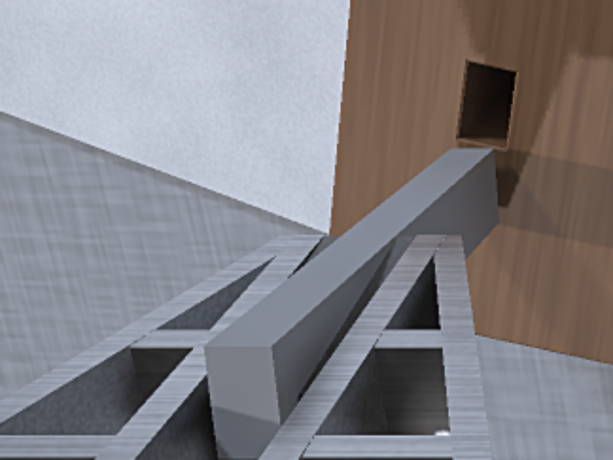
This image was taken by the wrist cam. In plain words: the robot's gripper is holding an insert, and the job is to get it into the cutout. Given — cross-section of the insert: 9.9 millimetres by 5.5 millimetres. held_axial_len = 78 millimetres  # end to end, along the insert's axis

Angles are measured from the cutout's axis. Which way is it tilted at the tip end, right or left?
left
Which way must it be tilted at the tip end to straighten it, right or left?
right
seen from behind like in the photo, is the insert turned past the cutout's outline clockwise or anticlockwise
anticlockwise
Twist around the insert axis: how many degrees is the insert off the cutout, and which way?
13.1°, counterclockwise
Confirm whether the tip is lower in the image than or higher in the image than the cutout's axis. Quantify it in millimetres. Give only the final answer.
10 mm lower
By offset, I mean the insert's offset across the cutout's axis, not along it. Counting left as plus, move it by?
-2 mm
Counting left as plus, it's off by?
2 mm
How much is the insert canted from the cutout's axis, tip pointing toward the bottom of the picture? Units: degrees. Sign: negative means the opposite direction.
7.6
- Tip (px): (475, 185)
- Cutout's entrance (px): (486, 106)
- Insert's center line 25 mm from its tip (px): (421, 236)
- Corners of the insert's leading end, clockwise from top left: (451, 148), (494, 148), (499, 222), (457, 222)
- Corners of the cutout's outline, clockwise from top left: (467, 61), (516, 72), (505, 149), (458, 138)
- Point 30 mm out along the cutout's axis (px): (415, 190)
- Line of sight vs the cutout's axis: 23.9°
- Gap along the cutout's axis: 2 mm
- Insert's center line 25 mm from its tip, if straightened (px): (416, 263)
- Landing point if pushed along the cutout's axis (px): (479, 179)
